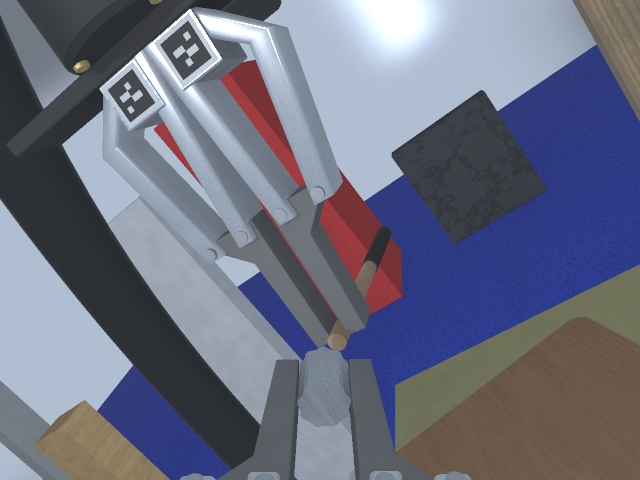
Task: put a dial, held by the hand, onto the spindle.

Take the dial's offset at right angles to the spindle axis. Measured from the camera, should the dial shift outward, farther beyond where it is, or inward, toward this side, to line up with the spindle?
Inward
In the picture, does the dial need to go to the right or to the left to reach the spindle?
It needs to go to the right.
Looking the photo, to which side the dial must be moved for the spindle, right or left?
Right
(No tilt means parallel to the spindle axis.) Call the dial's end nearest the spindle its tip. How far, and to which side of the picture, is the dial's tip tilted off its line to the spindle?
14° to the left
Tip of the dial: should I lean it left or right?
Right.
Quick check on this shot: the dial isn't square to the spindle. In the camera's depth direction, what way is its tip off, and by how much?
Away from the camera, 6°
